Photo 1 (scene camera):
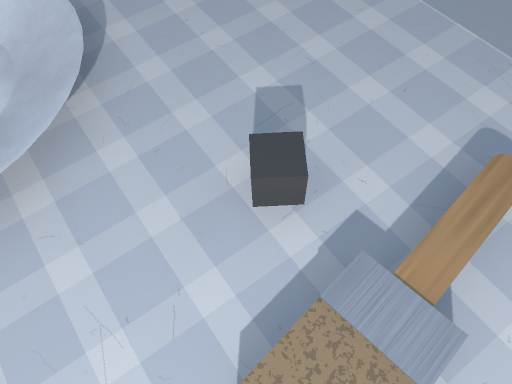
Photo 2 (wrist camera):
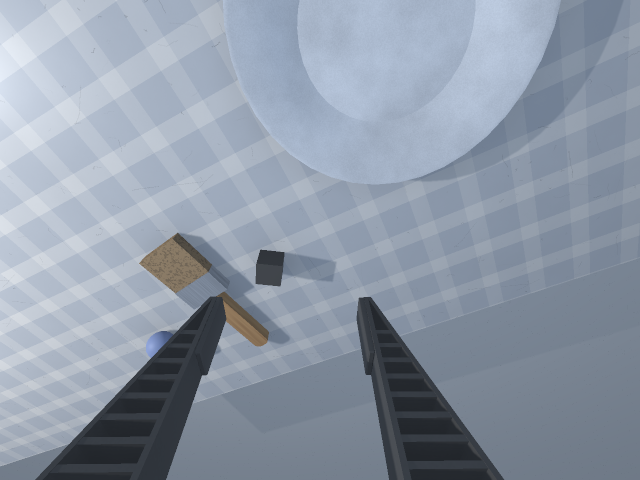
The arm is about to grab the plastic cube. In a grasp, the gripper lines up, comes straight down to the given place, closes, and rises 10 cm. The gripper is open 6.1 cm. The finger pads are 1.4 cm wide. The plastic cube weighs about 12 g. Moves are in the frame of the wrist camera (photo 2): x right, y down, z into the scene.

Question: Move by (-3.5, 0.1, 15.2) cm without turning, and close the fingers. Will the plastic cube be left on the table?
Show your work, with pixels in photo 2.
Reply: Open fingertips: (238, 273) and (301, 273)
Their height above the table: 1.5 cm
Way in: clear.
The fingers overlap it by 0.8 cm from their tips.
Width at the pads: 2.5 cm
Once gripped, the pads press on it about 5° from head-on.
Weight: about 12 g
Center of mass: (270, 267), 0.4 cm horizontally from the middle of where it's gripped
The pads can hold that.
Answer: No

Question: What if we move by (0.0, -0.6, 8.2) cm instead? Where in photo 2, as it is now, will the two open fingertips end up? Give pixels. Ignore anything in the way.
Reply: (260, 274) and (343, 275)

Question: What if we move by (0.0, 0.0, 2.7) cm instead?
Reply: (240, 296) and (351, 297)
